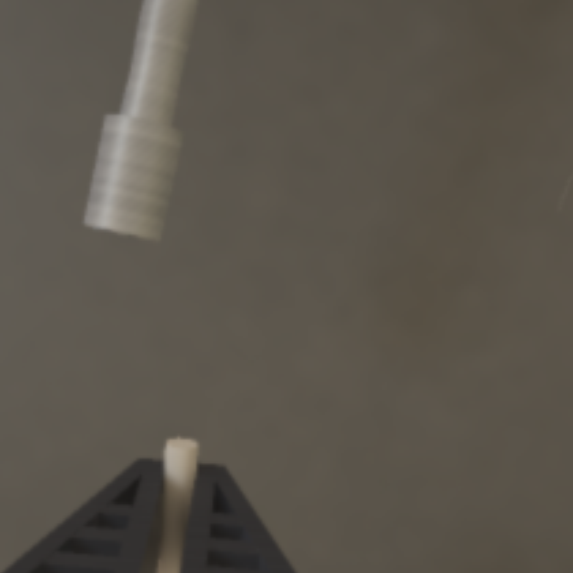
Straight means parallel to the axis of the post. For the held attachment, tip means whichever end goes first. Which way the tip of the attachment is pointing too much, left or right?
It points too much to the left.

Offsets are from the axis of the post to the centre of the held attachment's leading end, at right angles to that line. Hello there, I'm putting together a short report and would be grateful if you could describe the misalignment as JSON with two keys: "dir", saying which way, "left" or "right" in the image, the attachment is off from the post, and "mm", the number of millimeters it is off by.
{"dir": "left", "mm": 12}

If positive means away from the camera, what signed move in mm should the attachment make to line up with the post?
-17 mm

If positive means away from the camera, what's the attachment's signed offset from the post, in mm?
+17 mm

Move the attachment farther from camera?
No

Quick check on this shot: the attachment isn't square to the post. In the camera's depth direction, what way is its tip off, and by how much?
Toward the camera, 5.3°

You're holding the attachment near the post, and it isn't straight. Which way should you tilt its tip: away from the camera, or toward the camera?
away

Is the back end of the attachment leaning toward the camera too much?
No
